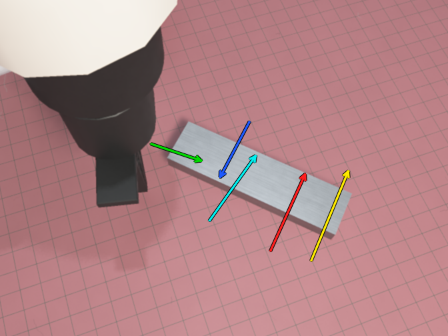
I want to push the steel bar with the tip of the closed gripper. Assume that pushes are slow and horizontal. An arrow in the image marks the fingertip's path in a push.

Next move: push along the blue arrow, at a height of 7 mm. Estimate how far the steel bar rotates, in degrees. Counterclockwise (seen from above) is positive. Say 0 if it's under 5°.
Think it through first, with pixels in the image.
The push goes from (249, 121) to (220, 176).
In the image, it goes mostly down.
The center of mass is at (257, 178).
The push's line passes left of the center of mass.
Pushing down, left of the center of mass, turns it counterclockwise.
Answer: 26
